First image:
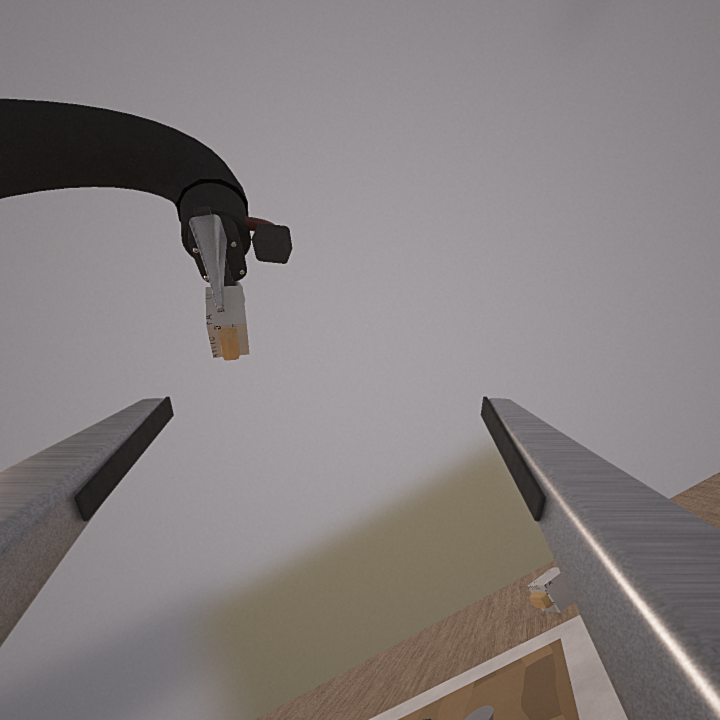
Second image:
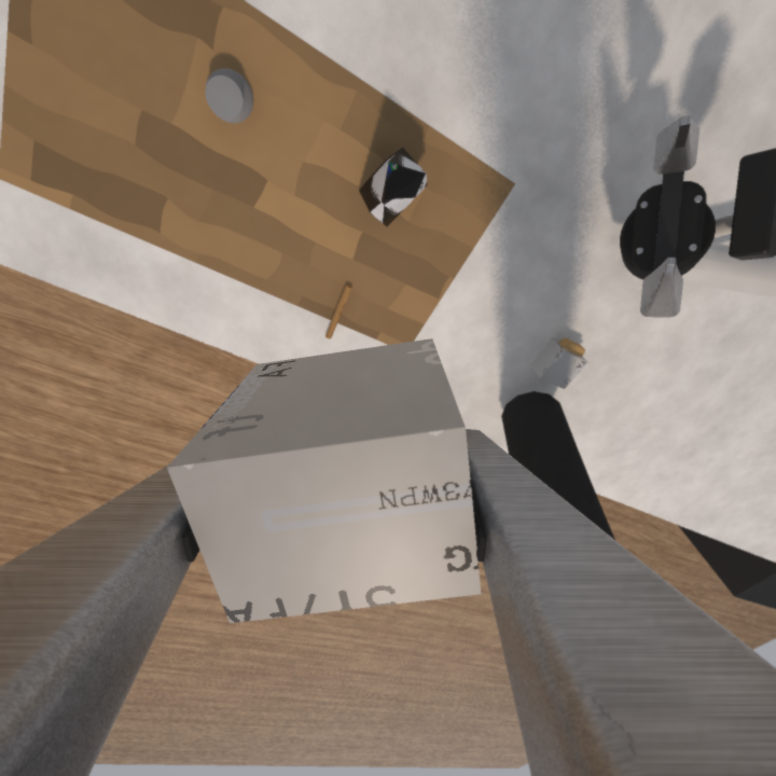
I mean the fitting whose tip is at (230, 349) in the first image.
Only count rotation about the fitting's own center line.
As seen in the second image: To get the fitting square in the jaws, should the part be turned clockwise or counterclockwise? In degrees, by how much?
clockwise, 9 degrees

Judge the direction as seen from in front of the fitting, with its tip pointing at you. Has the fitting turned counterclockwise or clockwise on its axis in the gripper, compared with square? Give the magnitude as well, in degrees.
clockwise, 9 degrees

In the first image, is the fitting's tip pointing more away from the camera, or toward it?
toward

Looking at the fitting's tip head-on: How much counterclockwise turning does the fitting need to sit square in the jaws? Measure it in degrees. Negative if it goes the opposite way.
9
